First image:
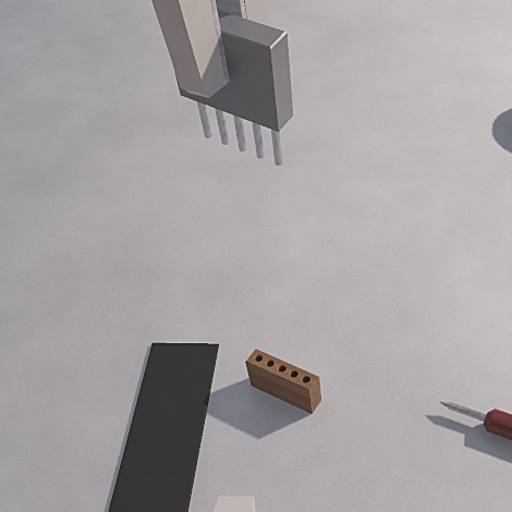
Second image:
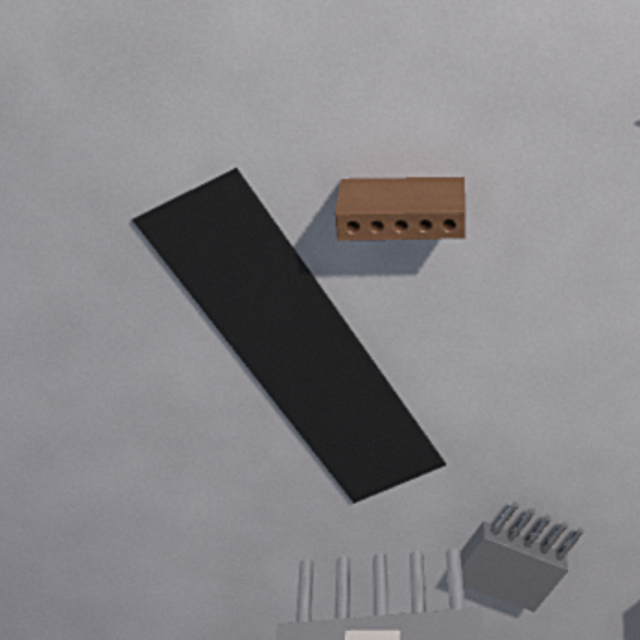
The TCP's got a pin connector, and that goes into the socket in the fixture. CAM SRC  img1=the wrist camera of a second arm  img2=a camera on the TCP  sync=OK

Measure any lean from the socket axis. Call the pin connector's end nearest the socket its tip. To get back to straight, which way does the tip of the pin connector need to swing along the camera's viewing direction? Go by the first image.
Toward the camera
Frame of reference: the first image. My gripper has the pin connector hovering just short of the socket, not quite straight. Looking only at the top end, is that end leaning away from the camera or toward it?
Toward the camera.
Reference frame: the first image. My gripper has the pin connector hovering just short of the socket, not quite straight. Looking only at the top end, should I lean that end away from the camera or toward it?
Away from the camera.
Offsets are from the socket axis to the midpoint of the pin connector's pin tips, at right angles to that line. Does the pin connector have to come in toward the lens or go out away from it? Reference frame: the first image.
out
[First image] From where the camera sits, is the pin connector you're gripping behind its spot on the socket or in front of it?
In front
